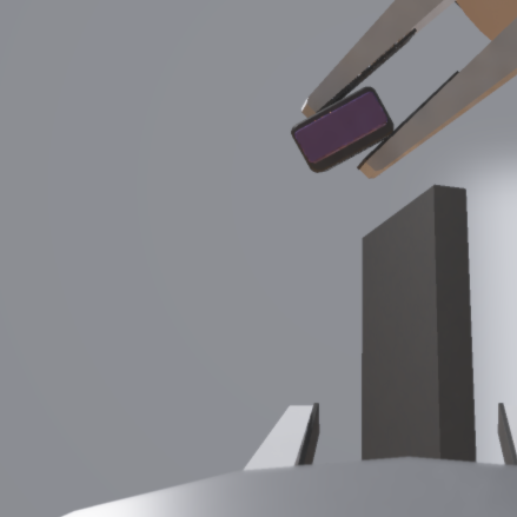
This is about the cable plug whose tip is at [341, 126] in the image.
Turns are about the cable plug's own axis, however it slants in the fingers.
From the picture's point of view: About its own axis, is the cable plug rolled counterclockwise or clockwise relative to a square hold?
Clockwise

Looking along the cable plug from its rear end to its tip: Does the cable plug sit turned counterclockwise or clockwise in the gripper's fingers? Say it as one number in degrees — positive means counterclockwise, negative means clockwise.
17

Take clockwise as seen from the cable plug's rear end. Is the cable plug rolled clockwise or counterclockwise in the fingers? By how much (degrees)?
17° counterclockwise
